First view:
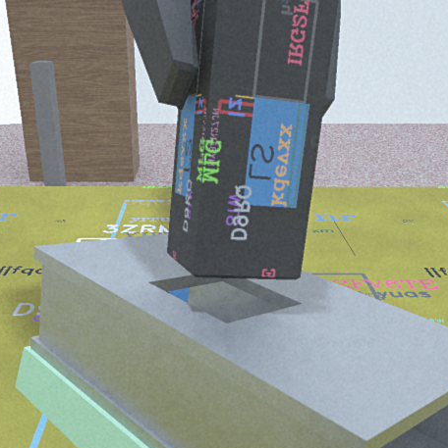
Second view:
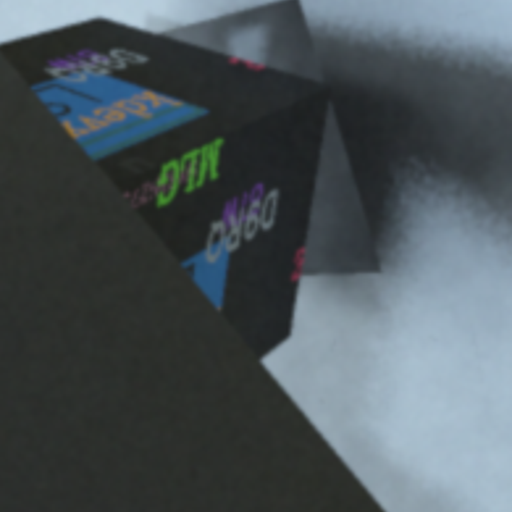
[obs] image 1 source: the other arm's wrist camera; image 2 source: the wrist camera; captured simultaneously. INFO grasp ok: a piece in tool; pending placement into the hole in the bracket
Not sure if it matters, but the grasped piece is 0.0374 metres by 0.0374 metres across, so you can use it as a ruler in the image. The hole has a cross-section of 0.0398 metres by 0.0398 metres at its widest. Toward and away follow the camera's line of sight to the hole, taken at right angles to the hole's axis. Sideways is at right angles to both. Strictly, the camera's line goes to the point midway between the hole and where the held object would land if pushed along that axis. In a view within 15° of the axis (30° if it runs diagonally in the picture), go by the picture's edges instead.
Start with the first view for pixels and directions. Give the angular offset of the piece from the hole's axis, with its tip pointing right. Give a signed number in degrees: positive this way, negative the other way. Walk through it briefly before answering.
Tip at x=229, y=267
50 mm back along its center line: x=244, y=121
If it were straight, that would be at x=252, y=122
The difference has a component of 8.4 px left
At about 3.03 px/mm, that's 8.4 / 3.03 = 2.8 mm
Its back end leans asin(2.8 / 50) = 3° that way, so its tip points right
Answer: 3
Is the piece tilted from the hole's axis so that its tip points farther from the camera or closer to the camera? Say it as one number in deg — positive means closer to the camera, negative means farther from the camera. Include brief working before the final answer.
If it were straight, the piece would be seen about 73° from end-on
It's seen about 79° from end-on
Its back end leans 79 - 73 = 6° farther from the camera, so its tip points closer to the camera
Answer: 6
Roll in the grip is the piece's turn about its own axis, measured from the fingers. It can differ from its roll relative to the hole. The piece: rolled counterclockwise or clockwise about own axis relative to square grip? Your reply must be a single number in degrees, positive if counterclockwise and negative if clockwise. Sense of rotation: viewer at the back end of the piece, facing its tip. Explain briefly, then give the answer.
Across its tip, its midline runs from x=181, y=266 to x=274, y=268
Square in the fingers, that would run from x=181, y=265 to x=274, y=269
So it's rolled about 0°
Answer: 0
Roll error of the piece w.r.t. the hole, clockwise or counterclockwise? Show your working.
Across its tip, its midline runs from x=181, y=266 to x=274, y=268
Matched to the hole, that would run from x=193, y=271 to x=260, y=264
So it's rolled about 28° clockwise
Answer: Clockwise
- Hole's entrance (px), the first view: x=225, y=293
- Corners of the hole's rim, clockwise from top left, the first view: x=147, y=282, x=224, y=269, x=302, y=303, x=226, y=323
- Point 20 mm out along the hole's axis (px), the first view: x=233, y=239
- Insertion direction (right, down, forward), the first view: [-0.13, 0.93, 0.35]
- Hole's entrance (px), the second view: x=227, y=148
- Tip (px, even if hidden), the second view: x=194, y=166
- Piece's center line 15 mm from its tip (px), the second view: x=138, y=193
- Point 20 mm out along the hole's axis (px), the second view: x=143, y=177
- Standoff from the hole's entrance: 9.4 mm
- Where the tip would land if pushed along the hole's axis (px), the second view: x=232, y=152
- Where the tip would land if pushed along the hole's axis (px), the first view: x=225, y=291
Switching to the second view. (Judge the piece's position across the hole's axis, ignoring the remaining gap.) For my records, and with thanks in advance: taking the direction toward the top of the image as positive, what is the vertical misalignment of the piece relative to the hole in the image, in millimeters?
-0.9 mm
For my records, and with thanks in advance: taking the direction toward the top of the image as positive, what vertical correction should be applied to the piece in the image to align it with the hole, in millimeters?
+0.9 mm
